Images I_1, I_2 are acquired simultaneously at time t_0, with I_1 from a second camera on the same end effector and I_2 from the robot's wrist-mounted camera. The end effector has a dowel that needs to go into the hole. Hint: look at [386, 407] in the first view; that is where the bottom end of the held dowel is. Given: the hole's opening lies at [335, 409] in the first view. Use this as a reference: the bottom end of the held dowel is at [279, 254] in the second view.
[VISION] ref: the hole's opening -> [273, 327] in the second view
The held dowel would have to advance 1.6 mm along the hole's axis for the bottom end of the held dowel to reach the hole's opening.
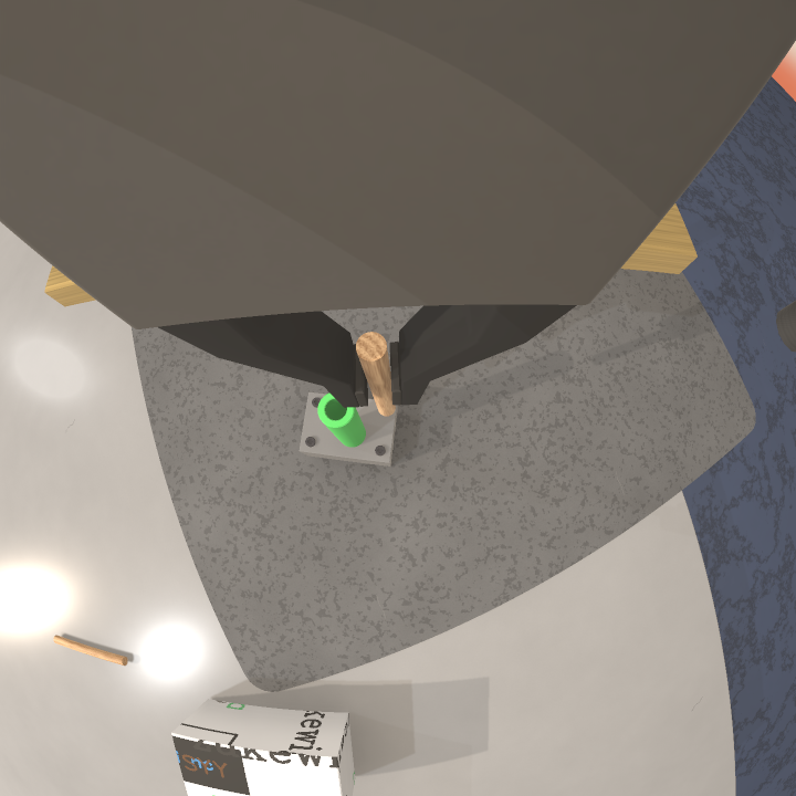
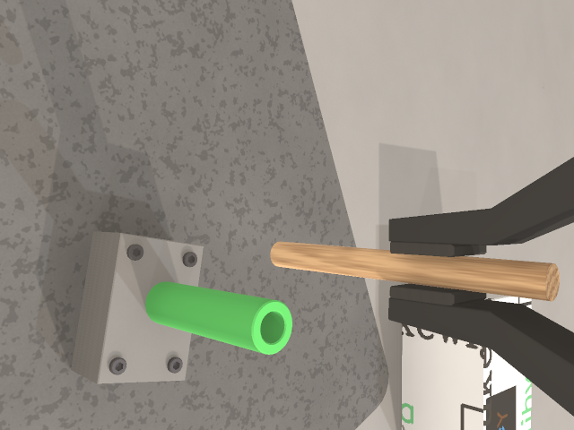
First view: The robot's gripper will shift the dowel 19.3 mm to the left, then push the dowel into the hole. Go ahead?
No. Swing the dowel's back end 2° toward the top of the picture, pivoting on its tip. Then make that move, and guide it straight in.
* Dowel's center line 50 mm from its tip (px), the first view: [377, 370]
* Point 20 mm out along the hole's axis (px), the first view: [327, 395]
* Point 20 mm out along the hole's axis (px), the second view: [329, 340]
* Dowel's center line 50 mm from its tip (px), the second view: [456, 272]
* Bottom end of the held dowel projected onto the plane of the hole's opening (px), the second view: [275, 253]
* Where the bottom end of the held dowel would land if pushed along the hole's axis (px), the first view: [386, 408]
